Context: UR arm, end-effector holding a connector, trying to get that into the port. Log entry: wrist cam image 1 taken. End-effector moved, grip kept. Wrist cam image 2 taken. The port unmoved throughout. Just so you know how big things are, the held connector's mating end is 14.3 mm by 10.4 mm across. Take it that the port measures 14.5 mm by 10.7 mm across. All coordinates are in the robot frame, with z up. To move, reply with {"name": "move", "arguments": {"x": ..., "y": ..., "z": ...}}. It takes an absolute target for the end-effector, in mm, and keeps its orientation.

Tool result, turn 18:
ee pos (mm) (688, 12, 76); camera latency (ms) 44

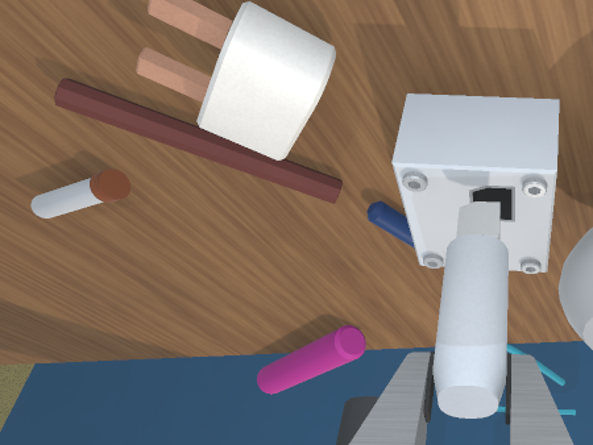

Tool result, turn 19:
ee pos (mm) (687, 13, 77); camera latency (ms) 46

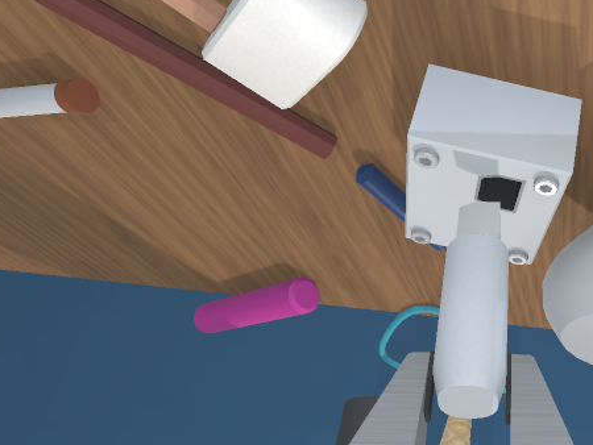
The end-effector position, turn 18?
(688, 12, 76)
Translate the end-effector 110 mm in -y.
{"name": "move", "arguments": {"x": 687, "y": -97, "z": 77}}
